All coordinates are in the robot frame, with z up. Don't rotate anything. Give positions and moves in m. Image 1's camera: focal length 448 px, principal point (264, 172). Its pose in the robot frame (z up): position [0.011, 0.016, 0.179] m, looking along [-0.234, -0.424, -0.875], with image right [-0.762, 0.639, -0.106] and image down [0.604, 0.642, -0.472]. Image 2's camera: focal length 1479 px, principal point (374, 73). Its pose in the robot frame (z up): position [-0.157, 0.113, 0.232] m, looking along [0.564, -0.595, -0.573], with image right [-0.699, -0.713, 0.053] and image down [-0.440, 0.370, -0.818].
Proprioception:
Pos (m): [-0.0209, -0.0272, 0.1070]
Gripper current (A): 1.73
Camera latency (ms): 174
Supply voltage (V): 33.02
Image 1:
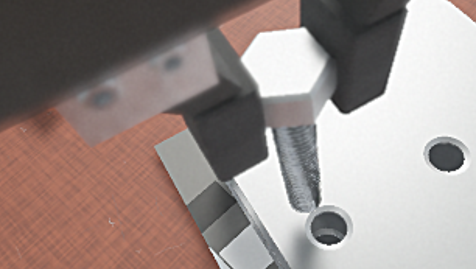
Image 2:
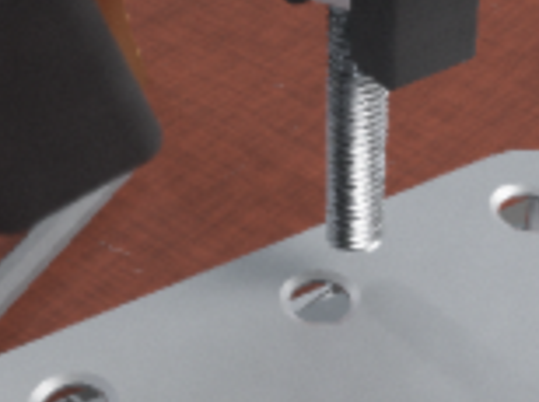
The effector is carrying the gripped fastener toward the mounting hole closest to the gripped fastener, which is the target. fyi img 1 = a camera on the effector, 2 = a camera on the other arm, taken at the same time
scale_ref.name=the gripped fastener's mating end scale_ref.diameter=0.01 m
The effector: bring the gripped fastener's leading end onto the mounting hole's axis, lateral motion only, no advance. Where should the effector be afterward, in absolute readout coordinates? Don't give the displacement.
[-0.0221, -0.0185, 0.1070]
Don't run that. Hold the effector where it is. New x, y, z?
[-0.0209, -0.0272, 0.1070]
